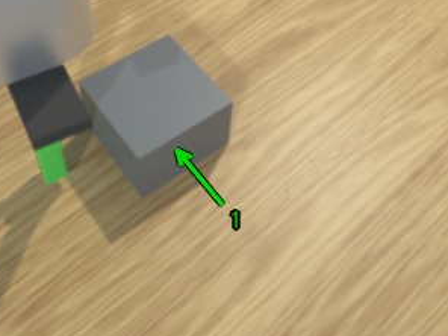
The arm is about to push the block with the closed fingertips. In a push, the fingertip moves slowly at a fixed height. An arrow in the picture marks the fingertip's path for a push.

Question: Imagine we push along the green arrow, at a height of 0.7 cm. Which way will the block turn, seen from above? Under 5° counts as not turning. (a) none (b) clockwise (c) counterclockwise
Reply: a
